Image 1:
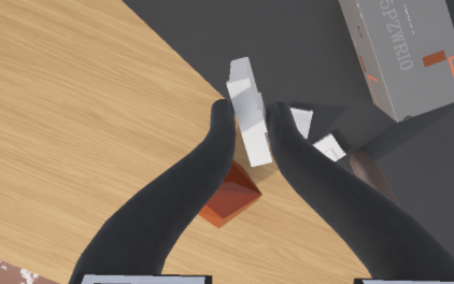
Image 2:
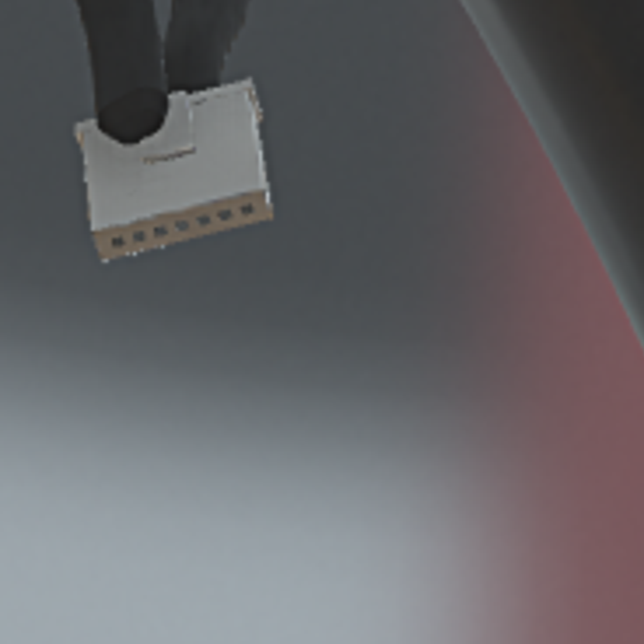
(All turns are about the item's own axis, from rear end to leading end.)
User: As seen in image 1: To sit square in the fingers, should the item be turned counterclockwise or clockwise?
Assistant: clockwise
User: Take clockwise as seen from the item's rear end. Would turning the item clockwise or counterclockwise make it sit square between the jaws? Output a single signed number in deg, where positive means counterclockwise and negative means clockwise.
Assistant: -19
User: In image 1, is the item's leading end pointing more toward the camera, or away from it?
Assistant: away
